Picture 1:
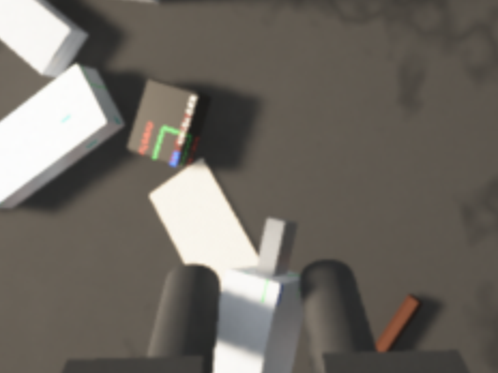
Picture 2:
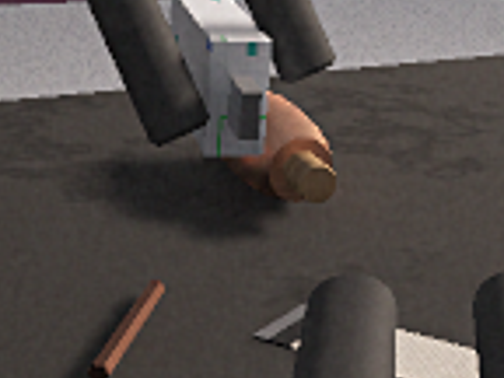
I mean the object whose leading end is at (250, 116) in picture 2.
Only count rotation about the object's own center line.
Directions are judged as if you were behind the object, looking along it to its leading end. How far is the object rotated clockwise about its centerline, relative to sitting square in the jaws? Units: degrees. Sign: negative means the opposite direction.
-21
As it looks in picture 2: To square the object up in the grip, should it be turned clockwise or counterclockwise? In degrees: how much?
counterclockwise, 21°
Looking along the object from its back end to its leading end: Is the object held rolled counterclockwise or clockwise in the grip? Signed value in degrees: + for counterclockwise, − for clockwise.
21
